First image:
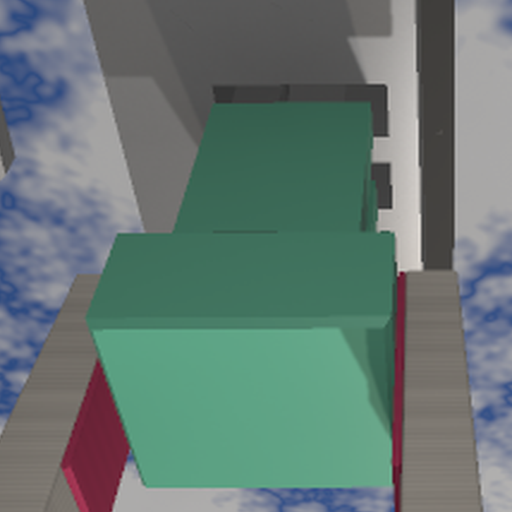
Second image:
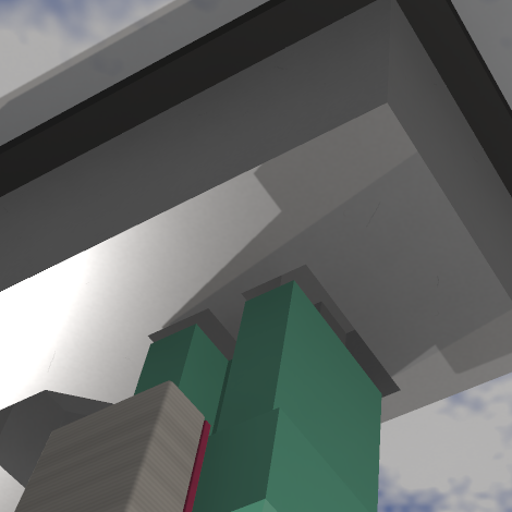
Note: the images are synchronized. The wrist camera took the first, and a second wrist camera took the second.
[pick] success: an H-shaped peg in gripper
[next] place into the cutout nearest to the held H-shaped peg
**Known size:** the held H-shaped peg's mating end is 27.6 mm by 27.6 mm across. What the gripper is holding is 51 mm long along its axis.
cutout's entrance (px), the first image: (306, 150)
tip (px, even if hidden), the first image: (299, 157)
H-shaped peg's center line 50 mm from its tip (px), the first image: (255, 411)
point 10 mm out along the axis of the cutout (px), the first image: (300, 189)
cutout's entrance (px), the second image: (276, 363)
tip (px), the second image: (268, 365)
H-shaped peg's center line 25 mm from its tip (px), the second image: (247, 484)
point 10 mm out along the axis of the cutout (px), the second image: (269, 406)
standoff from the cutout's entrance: 1.3 mm
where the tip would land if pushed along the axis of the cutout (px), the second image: (269, 359)
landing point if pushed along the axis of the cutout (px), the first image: (300, 152)
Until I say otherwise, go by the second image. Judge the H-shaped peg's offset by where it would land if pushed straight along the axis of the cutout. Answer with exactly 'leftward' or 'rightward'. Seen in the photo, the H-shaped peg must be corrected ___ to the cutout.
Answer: rightward
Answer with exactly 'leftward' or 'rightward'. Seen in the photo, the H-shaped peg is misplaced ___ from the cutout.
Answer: leftward
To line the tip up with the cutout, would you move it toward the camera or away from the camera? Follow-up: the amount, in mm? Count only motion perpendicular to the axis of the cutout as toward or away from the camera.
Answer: away, 0.6 mm
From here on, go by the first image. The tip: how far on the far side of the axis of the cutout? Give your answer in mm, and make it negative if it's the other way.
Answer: 0.8
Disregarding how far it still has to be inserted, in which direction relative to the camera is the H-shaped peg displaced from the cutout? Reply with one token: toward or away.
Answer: away
